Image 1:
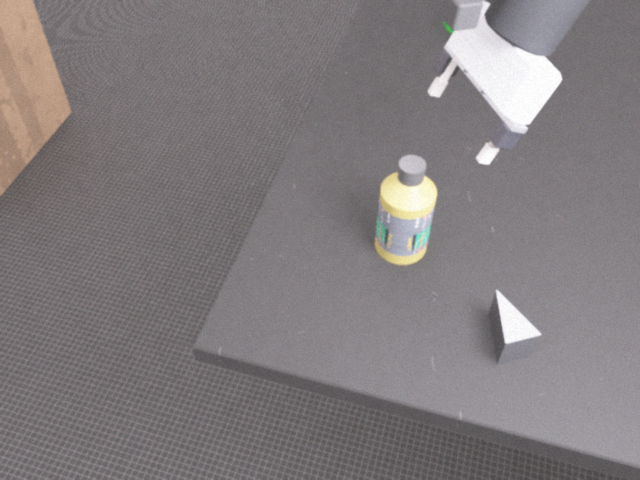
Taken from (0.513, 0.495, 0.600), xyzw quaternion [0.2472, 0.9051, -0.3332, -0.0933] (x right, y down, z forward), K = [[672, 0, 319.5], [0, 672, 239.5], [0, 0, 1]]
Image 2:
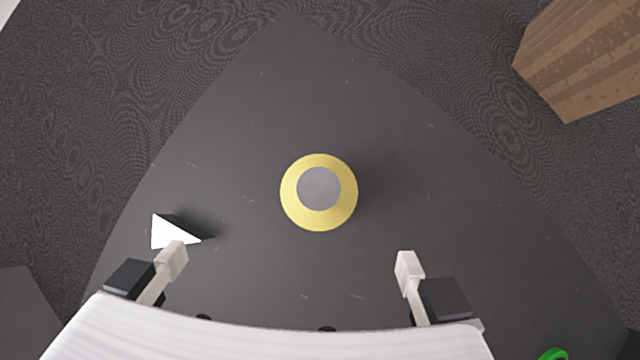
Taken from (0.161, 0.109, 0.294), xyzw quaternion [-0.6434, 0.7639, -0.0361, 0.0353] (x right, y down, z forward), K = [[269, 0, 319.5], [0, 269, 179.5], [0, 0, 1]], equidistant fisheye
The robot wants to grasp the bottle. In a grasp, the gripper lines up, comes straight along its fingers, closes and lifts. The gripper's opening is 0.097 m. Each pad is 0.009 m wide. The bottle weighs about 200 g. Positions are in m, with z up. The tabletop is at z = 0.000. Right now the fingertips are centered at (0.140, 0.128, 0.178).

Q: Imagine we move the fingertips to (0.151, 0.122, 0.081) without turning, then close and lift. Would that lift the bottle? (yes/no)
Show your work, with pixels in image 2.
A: Open fingertips: (248, 219) and (368, 223)
Their height above the table: 0.081 m
Way in: clear.
The fingers overlap it by 0.013 m from their tips.
They meet a corner or a slope.
That's too steep for friction to hold.
Answer: no

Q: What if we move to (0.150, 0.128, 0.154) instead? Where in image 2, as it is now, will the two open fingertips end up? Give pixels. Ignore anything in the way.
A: (203, 227) and (381, 235)

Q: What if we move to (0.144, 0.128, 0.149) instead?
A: (209, 237) and (381, 245)

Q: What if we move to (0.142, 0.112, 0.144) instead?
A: (238, 236) and (406, 241)

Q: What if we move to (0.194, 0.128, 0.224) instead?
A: (115, 111) and (404, 106)
